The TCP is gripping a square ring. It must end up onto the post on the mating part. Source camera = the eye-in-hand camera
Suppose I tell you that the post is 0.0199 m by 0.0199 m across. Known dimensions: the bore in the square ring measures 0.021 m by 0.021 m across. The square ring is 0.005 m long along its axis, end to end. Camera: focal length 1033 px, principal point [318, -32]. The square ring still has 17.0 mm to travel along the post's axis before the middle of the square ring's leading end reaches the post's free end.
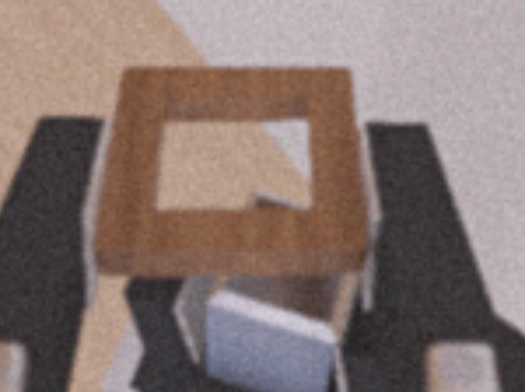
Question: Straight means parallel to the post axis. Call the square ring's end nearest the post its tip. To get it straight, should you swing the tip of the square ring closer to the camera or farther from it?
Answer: farther

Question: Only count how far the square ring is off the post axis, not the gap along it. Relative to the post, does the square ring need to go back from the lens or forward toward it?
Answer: Forward toward the lens, 3.8 mm.

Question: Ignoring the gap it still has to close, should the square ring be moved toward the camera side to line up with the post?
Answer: Yes

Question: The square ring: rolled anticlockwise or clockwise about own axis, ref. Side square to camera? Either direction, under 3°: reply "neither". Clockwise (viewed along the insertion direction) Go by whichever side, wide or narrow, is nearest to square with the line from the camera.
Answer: neither

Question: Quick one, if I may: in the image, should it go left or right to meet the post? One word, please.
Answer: right

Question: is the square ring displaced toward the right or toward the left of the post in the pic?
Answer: toward the left

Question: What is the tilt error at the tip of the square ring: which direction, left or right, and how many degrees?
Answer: Right, 3°

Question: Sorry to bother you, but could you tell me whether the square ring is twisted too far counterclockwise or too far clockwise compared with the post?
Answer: Counterclockwise

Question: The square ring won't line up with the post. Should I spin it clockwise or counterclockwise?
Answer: Spin it 18° clockwise.

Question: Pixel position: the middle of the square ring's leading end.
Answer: [235, 174]

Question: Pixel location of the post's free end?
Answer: [292, 257]

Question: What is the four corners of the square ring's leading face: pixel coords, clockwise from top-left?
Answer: [124, 90], [349, 90], [367, 275], [94, 278]

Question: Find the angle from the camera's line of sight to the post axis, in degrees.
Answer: 25

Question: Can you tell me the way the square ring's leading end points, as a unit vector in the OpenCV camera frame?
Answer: [-0.03, 0.81, 0.59]

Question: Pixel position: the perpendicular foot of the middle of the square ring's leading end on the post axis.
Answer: [299, 204]

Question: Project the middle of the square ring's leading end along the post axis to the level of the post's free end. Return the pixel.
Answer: [232, 229]
